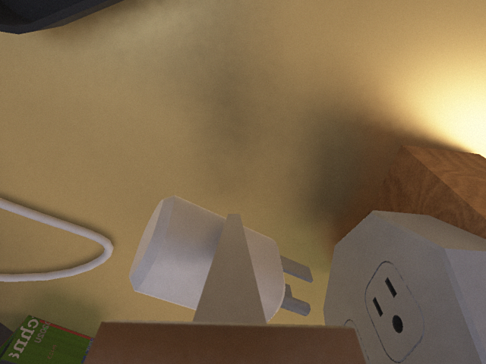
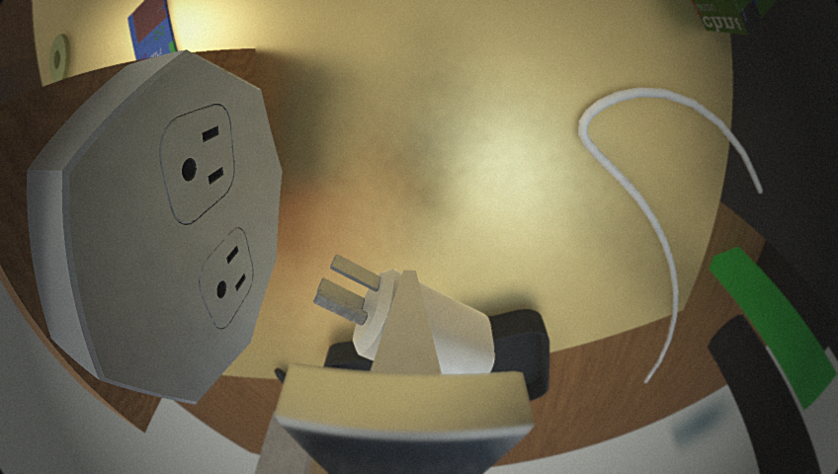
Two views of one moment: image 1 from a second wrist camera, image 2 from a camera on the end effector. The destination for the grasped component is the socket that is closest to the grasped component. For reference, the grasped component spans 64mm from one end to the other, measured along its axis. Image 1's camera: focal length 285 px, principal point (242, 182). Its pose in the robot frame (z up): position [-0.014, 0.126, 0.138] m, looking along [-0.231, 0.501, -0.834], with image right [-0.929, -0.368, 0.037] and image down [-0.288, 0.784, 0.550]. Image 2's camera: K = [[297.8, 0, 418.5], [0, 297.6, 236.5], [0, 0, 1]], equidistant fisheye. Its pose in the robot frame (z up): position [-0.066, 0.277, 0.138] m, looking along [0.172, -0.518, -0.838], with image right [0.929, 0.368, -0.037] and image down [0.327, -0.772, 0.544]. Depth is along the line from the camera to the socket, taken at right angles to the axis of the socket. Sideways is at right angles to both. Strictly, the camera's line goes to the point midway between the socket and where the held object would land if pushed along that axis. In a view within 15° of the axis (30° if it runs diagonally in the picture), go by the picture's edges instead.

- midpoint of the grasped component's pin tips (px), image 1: (303, 295)
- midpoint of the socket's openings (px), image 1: (390, 309)
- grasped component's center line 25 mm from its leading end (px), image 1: (249, 275)
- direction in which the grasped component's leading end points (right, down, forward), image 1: [0.84, 0.43, 0.33]
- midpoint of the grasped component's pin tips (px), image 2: (321, 283)
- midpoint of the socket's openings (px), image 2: (229, 278)
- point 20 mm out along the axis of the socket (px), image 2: (280, 289)
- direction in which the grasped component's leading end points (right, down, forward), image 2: [-0.84, -0.47, -0.26]
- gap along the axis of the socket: 3.29 cm
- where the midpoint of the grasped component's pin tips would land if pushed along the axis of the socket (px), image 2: (235, 266)
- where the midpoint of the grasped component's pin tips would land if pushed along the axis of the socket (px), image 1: (383, 300)
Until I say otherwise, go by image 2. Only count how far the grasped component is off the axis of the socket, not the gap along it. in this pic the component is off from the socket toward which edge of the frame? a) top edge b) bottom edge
a
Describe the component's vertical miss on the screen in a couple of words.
Too far up
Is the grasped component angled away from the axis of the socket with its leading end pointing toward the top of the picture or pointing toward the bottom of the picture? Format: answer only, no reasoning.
up
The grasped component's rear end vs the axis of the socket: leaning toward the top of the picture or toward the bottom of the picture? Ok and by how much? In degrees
17° down
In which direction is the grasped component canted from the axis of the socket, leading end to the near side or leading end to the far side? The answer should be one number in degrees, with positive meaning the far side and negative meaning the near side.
-18
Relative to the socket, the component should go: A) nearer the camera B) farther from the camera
A
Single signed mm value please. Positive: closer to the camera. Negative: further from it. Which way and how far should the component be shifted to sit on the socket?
2.4
